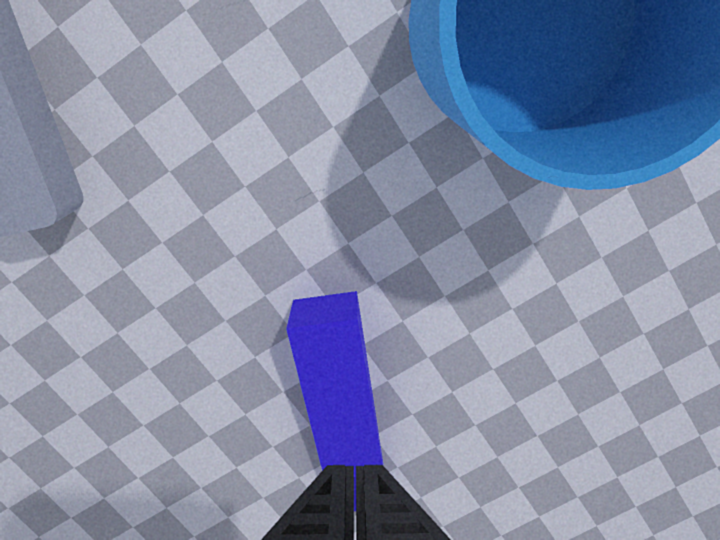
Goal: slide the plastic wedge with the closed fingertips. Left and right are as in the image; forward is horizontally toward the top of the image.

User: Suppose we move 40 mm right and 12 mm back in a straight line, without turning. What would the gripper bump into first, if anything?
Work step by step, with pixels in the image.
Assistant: Path of the gripper's tip: (354, 475) to (590, 532)
Height above the table: 135 mm to 135 mm
Nothing is in the way.
Answer: Nothing
